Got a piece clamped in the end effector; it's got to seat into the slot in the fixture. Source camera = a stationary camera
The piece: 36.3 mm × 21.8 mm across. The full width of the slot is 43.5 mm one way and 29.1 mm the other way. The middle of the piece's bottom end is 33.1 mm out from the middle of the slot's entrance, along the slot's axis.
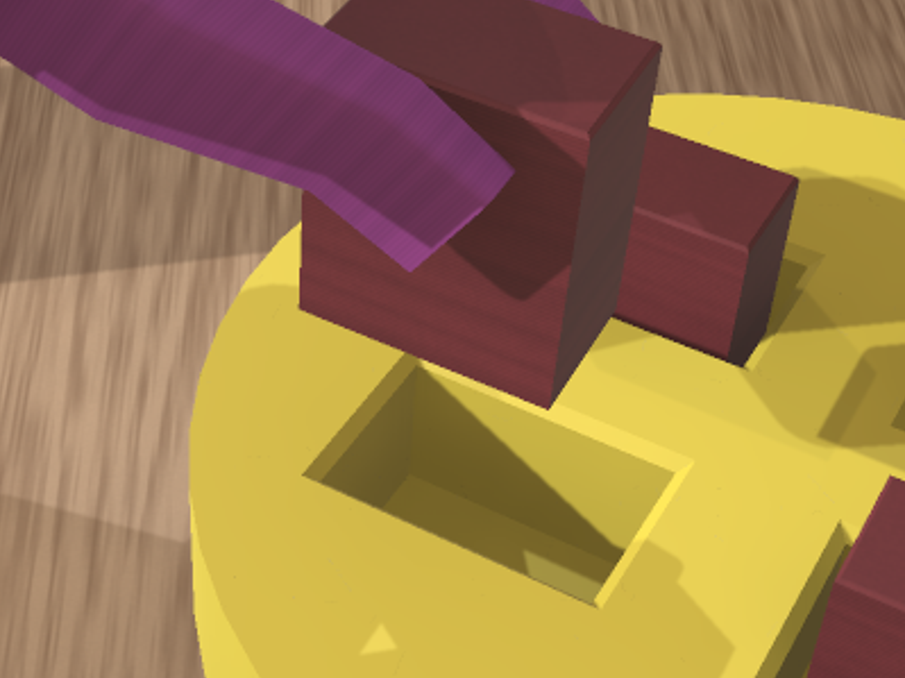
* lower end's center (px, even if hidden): [457, 313]
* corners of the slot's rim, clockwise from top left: [417, 355], [677, 463], [593, 594], [320, 472]
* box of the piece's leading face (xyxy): [305, 226, 608, 409]
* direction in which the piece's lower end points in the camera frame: [-0.04, 0.74, 0.67]
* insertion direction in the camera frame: [-0.02, 0.76, 0.65]
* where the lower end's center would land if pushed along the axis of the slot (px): [443, 484]
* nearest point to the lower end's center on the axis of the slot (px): [518, 296]

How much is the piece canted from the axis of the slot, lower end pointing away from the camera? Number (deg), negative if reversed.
+1.1

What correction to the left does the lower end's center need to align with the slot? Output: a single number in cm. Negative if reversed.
-0.8

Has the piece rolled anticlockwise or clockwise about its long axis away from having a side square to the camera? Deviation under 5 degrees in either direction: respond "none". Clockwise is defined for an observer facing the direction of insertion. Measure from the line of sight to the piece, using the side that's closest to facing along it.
clockwise

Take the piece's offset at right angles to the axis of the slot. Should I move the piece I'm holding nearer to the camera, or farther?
I should move it farther.

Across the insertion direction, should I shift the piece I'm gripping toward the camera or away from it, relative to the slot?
I should shift it away from the camera.

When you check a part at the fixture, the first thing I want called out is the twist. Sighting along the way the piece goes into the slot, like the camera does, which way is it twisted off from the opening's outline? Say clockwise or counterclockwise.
counterclockwise

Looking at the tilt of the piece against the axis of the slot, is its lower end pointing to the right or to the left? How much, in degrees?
left, 0.9 degrees
